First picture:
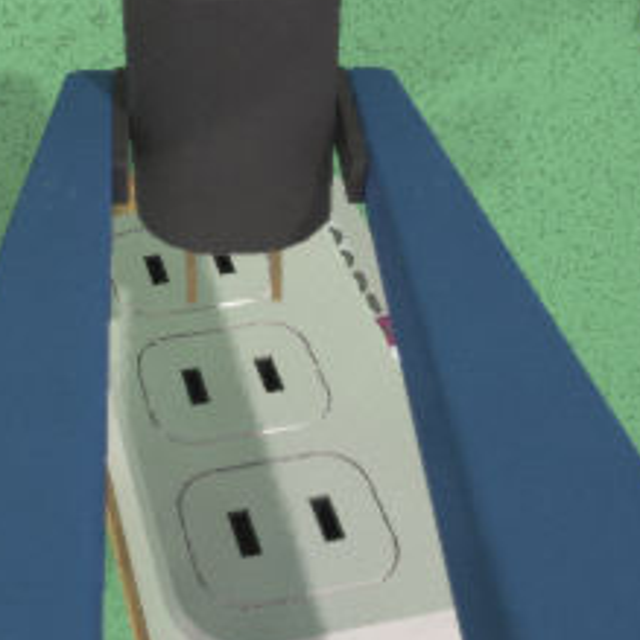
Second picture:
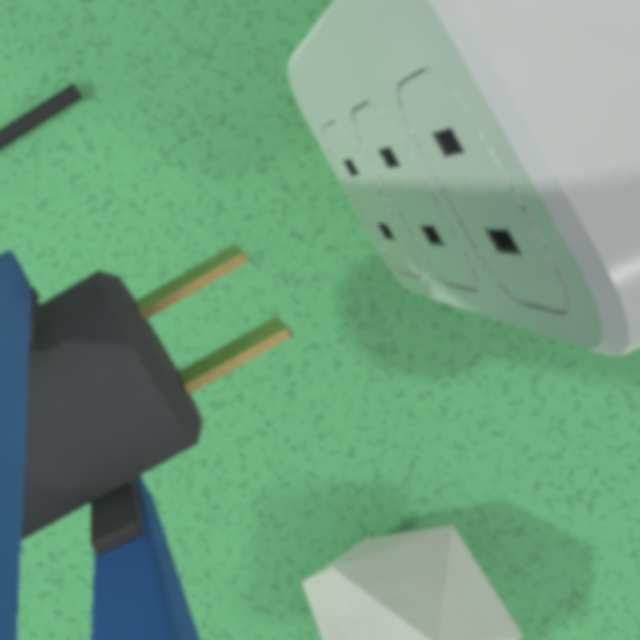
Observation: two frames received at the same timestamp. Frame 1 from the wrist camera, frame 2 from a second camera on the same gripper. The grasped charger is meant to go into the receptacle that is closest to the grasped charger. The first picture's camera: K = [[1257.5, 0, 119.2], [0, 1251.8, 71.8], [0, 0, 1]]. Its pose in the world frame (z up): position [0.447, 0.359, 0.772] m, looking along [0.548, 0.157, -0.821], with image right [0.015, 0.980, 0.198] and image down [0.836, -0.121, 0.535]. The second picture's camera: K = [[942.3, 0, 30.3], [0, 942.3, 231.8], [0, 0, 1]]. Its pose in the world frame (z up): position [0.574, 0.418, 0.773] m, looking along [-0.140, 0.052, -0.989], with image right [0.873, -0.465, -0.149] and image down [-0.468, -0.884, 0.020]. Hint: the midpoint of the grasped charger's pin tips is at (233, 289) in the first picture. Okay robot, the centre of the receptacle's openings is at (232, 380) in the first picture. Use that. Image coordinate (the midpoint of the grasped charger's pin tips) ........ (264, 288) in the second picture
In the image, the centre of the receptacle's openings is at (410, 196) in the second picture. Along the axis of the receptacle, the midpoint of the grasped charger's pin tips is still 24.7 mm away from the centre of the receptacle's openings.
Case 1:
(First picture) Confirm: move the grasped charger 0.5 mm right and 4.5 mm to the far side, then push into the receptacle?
Not yet. Tilt the grasped charger's tail end 2° right, pivoting on its tip. Twist it 12° counterclockwise, as seen from its tail end. Then make that move, and push it straight in.
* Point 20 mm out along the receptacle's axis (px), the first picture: (236, 291)
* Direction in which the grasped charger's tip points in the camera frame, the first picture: [0.06, 0.82, 0.57]
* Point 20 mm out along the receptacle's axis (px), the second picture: (284, 260)
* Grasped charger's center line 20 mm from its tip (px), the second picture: (143, 357)
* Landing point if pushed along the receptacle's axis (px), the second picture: (424, 207)
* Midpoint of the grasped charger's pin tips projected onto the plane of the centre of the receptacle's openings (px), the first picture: (228, 400)
